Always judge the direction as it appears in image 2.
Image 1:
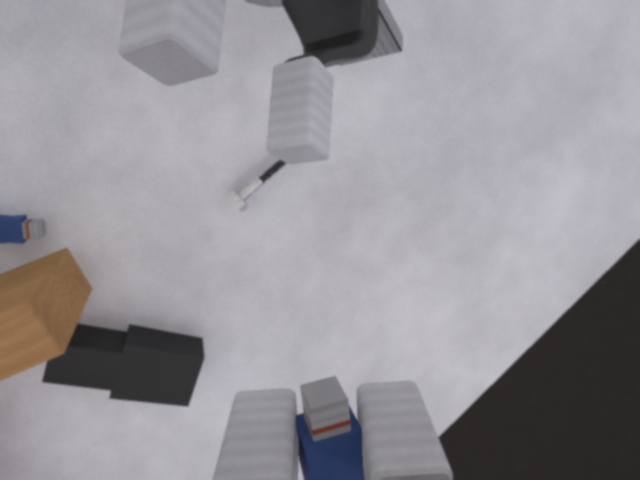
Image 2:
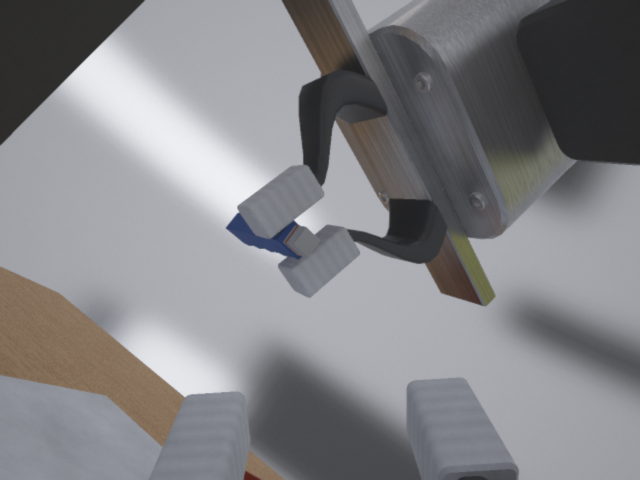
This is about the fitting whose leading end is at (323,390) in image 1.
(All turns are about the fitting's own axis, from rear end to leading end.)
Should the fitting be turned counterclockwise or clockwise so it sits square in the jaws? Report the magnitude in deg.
Clockwise, 15°
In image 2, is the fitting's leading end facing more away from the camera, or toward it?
Toward
